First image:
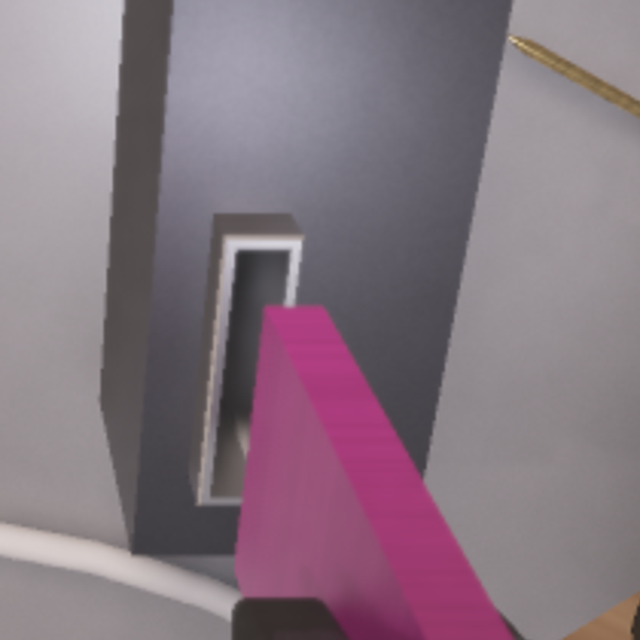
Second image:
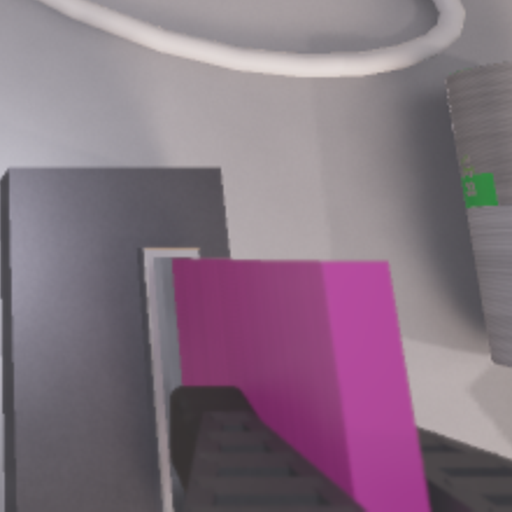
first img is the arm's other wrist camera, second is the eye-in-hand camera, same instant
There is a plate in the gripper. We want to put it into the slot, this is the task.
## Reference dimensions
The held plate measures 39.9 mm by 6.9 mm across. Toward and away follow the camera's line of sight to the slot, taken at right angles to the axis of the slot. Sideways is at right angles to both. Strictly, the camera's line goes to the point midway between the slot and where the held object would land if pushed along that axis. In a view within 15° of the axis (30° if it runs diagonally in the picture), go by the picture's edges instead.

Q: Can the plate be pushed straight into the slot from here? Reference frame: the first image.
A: Yes. It's lined up and straight, so guide it straight in.
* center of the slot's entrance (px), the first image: (249, 379)
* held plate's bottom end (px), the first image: (275, 443)
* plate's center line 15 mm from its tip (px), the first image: (314, 536)
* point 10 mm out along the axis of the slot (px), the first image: (270, 429)
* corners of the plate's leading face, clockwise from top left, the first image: (264, 305), (322, 305), (286, 567), (233, 567)
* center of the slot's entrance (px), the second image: (183, 379)
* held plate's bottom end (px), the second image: (203, 390)
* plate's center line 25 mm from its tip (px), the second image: (257, 418)
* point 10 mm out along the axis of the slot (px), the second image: (199, 387)
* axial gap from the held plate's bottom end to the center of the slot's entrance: 12 mm
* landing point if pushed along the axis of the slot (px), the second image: (183, 379)
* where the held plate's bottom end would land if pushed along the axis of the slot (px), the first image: (249, 378)
